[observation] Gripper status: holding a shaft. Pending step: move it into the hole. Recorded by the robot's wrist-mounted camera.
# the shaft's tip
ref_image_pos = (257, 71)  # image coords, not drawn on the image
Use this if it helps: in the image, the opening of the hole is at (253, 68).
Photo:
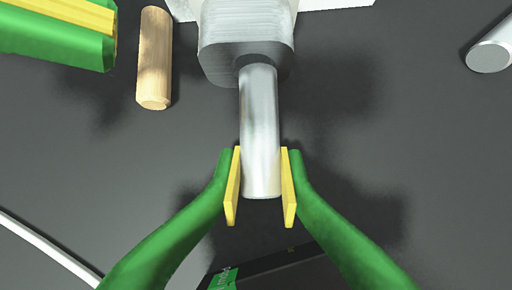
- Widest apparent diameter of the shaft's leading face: 33 px
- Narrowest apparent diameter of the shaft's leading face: 17 px
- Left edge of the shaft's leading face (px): (241, 72)
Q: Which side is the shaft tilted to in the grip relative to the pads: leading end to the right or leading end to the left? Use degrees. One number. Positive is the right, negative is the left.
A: -3
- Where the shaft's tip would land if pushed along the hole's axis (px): (257, 70)
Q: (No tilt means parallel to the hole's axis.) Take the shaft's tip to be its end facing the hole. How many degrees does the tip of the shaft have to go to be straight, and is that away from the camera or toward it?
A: 4°, away from the camera
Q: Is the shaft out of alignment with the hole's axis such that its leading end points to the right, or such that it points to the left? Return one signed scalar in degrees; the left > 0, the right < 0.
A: 0
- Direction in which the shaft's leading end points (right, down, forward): [-0.02, -0.99, 0.13]
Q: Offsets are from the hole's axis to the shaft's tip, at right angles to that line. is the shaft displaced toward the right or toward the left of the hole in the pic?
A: toward the right
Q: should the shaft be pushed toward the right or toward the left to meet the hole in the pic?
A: toward the left
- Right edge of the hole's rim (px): (272, 68)
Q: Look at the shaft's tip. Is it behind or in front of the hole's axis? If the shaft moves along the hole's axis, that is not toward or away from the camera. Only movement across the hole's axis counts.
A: Behind
